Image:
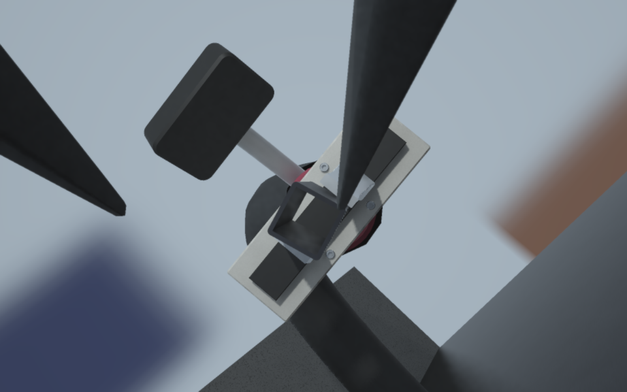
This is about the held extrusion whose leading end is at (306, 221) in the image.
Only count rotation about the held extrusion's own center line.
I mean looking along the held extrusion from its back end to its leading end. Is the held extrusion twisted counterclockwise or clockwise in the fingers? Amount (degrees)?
11° clockwise
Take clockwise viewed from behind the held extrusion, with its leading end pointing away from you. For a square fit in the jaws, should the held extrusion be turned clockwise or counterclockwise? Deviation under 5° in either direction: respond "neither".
counterclockwise
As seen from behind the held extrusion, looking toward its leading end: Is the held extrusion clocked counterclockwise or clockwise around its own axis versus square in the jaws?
clockwise
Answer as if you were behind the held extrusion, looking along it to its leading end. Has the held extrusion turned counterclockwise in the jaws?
no
